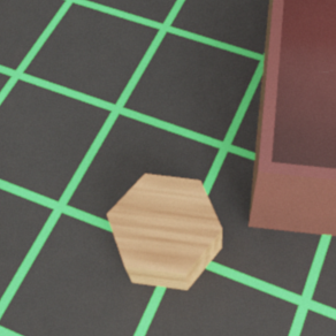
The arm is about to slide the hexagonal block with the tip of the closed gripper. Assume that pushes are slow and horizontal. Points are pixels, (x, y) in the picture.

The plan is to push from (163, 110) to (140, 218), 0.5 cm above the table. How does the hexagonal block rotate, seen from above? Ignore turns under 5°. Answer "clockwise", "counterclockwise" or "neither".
counterclockwise

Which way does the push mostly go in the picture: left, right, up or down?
down
